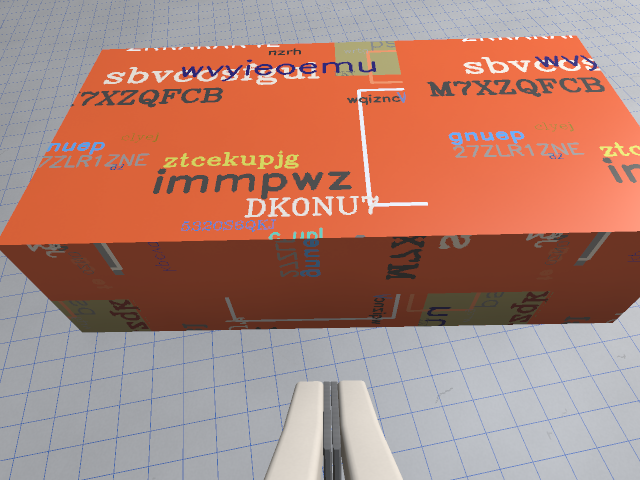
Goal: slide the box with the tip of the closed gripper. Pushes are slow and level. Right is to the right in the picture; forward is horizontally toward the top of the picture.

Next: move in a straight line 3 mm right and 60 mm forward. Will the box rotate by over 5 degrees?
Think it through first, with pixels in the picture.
The push goes from (330, 395) to (335, 250).
In the picture, it goes mostly up.
The center of mass is at (340, 177). Projected to the push's height, it's at (340, 210).
The push's line passes through the center of mass.
Pushing up, through the center of mass, slides it with almost no turn.
Answer: No.
